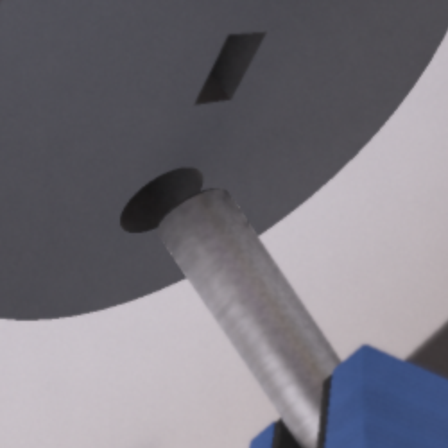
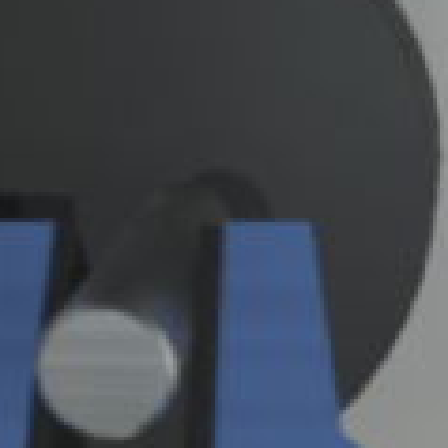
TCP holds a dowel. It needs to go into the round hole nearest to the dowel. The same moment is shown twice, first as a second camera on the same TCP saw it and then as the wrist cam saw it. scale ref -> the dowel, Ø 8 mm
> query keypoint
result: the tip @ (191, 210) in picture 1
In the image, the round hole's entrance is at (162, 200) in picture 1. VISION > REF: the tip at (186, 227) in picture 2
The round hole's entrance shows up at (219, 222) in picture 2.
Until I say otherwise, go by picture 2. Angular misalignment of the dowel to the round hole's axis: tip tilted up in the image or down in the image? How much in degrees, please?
0°

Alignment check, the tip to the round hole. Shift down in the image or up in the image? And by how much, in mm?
0.1 mm down

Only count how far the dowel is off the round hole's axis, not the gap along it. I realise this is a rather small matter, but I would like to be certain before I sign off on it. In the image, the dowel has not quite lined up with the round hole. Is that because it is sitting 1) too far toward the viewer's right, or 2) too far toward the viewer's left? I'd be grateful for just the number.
2

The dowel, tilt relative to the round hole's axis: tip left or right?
Left

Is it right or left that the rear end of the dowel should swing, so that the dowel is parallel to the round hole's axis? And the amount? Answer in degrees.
6° left

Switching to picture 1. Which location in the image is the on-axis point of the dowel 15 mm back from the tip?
(277, 338)

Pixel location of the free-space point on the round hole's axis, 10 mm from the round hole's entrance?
(223, 278)

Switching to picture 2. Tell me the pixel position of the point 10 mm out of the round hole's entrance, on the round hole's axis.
(197, 244)

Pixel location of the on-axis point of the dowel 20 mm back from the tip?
(157, 278)

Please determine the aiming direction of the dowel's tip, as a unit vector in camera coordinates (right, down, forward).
[0.00, -0.23, 0.97]

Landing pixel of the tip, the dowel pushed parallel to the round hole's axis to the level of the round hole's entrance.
(194, 221)

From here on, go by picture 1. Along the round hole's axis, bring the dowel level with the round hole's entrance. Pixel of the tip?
(171, 184)

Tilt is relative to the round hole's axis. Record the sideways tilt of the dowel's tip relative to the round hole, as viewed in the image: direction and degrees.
Right, 4°

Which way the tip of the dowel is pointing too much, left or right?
It points too much to the right.
